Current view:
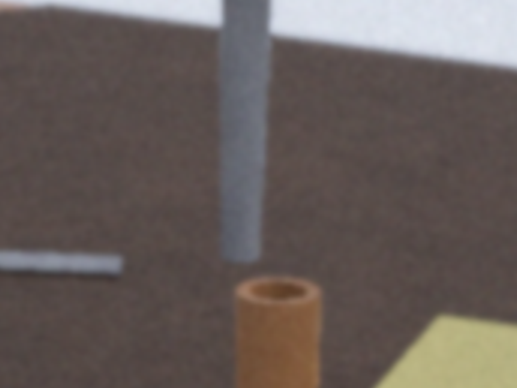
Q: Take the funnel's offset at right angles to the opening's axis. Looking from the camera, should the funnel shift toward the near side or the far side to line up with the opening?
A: Far side

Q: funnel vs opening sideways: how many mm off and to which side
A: 5.3 mm, left

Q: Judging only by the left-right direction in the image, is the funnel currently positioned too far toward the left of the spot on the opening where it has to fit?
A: Yes
